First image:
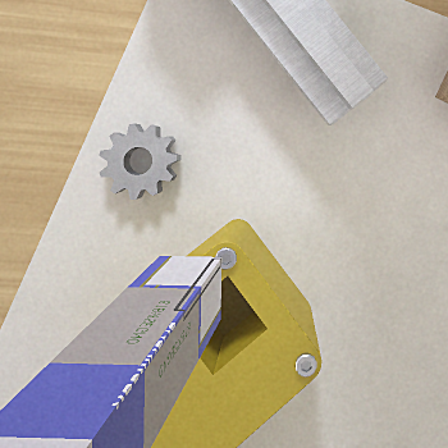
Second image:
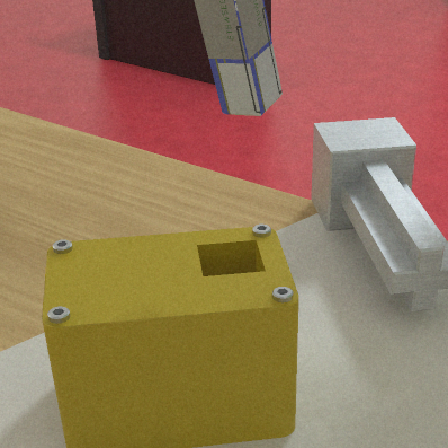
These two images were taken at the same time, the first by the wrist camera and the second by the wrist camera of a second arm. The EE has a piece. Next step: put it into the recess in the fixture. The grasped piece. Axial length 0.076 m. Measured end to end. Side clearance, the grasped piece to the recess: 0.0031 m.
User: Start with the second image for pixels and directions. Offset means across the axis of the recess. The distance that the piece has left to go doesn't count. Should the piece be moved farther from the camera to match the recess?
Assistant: No
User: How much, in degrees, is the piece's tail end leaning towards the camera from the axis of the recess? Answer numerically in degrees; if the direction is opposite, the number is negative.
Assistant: 3
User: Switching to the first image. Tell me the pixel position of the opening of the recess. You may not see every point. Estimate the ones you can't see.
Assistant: (220, 324)
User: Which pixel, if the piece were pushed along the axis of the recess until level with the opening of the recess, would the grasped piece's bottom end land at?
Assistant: (212, 251)
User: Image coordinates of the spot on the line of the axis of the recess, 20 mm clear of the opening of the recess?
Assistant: (213, 346)
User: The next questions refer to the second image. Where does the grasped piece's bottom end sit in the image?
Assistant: (253, 105)
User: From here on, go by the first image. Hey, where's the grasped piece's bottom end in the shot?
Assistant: (191, 286)
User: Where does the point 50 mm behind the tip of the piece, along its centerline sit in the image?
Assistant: (94, 414)
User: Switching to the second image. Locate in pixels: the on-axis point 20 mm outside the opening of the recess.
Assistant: (228, 206)
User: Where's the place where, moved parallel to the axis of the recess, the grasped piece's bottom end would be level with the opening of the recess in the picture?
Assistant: (254, 227)
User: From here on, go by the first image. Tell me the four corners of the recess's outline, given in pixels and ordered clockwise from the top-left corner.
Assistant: (172, 320), (227, 275), (267, 328), (212, 375)
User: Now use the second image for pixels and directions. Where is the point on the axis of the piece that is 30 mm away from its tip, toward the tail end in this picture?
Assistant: (233, 17)
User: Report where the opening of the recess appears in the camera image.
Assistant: (230, 257)
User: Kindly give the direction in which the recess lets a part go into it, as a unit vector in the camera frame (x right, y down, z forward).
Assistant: [0.00, 0.80, 0.60]
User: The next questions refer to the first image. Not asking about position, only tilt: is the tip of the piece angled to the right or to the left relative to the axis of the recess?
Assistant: Right
